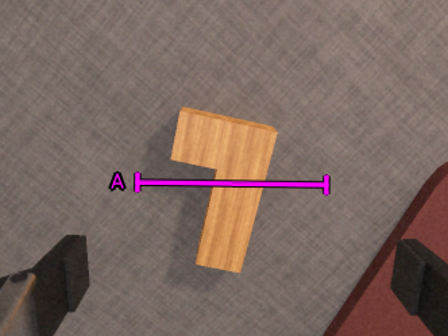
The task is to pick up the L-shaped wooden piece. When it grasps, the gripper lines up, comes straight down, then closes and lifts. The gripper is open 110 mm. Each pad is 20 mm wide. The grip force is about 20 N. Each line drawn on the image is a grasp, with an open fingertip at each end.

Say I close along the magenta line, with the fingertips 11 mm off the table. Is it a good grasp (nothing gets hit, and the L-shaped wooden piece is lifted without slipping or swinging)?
Yes
